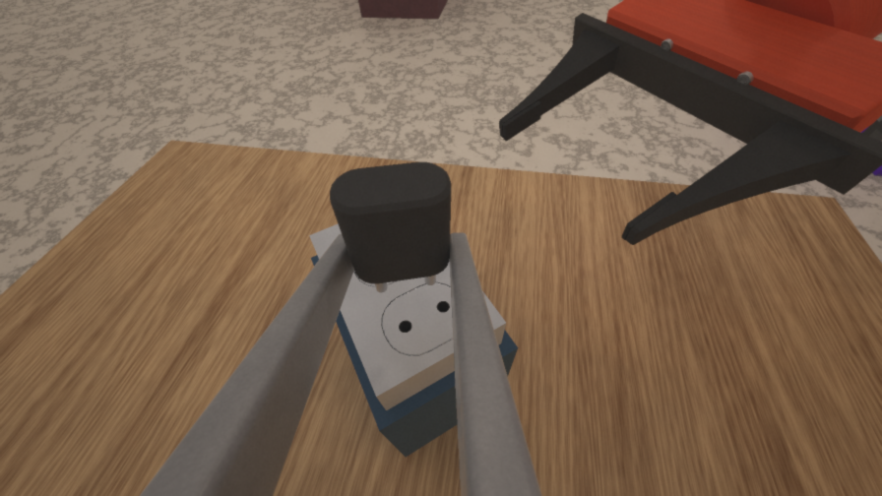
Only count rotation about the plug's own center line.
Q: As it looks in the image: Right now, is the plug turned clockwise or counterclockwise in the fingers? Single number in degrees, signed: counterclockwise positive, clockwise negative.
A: 9

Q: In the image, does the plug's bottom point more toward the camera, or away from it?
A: away

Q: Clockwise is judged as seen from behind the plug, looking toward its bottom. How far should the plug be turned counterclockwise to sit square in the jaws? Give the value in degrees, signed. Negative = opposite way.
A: -9

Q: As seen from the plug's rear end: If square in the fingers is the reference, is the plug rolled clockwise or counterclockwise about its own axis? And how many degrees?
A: 9° counterclockwise
